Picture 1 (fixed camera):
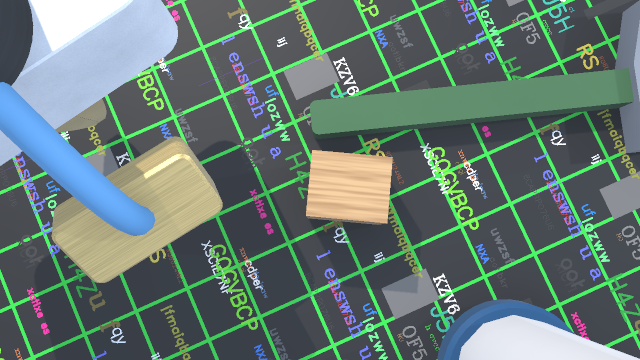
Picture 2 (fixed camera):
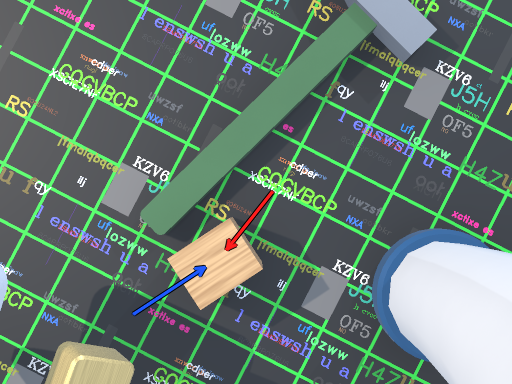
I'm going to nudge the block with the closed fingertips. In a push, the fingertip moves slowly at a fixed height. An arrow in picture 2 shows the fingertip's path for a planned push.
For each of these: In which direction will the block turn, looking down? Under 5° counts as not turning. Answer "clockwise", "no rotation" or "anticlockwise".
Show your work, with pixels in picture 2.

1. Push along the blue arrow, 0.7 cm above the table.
Center of mass: [217, 260]
Path: [134, 313] to [204, 267]
The line of the push goes through the center of mass.
That leaves almost no lever to turn it.
Answer: no rotation
